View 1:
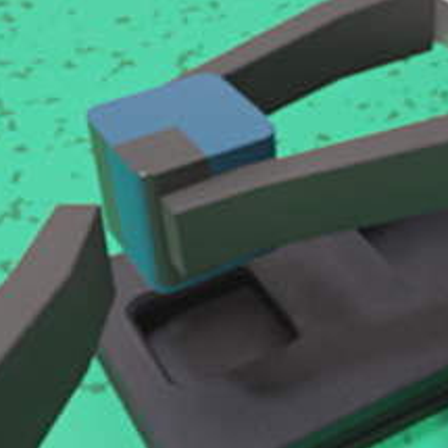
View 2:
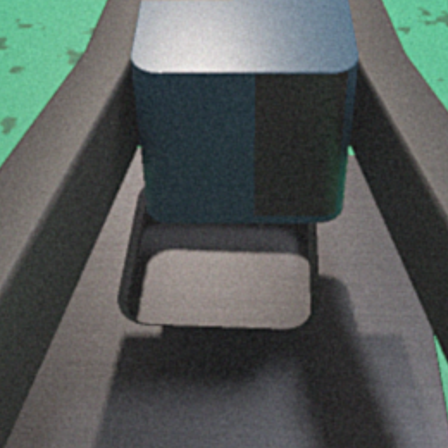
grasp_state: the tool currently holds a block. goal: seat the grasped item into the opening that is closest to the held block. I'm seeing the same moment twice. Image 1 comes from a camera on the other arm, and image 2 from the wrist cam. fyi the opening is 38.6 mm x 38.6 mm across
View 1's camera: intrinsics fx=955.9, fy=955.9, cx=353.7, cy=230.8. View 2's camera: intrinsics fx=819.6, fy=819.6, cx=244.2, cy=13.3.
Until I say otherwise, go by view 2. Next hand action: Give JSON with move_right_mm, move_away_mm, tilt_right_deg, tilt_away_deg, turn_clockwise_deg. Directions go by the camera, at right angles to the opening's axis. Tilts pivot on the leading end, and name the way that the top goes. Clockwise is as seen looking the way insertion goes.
{"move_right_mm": -4.9, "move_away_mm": -0.2, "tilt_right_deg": 0, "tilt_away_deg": 2, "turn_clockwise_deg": 2}
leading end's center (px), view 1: (193, 234)
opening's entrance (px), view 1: (214, 317)
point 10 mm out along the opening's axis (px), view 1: (210, 291)
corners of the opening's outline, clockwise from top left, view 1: (125, 304), (244, 257), (306, 332), (179, 388)
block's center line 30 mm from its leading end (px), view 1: (182, 140)
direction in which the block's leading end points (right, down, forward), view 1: [-0.01, 0.79, 0.61]
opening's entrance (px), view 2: (222, 245)
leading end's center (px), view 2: (244, 151)
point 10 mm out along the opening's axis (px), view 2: (222, 213)
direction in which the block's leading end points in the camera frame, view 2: [0.00, 0.82, 0.57]
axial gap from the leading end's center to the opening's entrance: 28 mm
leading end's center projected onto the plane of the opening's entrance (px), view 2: (244, 244)
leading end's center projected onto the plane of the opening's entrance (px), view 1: (205, 308)
